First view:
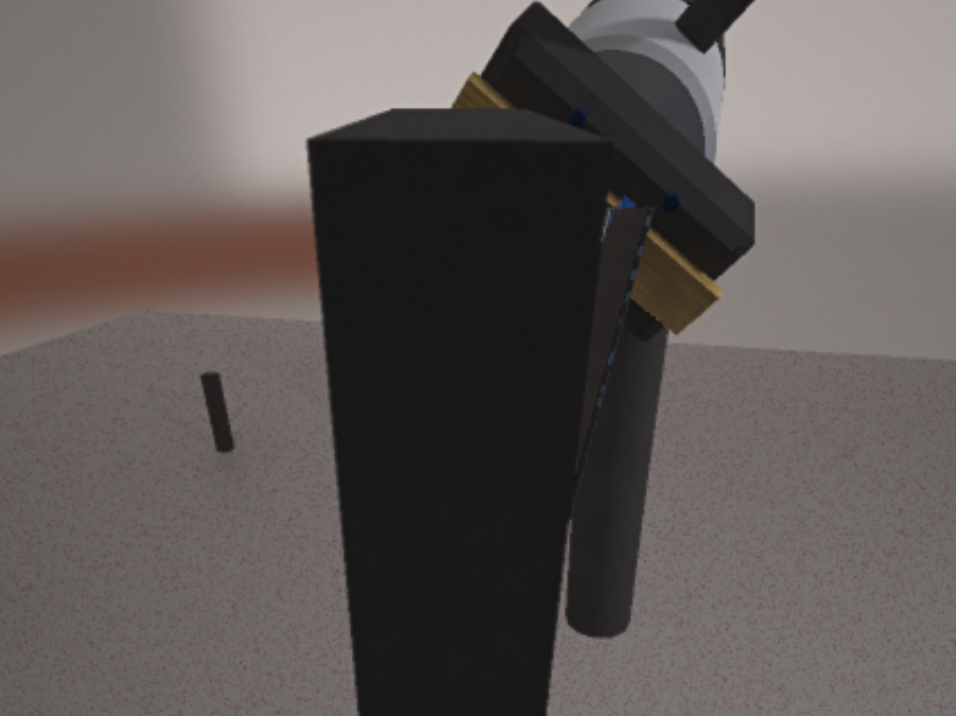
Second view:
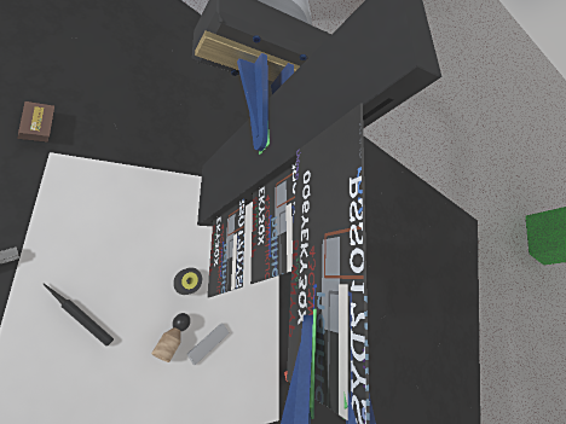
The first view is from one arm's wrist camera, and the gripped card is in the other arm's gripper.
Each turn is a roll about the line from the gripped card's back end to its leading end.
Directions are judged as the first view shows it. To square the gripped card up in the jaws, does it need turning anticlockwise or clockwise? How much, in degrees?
Clockwise, 26 degrees
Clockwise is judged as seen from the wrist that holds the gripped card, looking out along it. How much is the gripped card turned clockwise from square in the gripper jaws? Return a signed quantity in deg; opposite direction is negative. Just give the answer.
26
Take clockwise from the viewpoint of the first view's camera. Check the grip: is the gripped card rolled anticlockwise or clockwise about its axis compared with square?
Anticlockwise
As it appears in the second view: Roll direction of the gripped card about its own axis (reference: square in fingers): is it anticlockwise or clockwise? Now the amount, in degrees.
Clockwise, 26 degrees
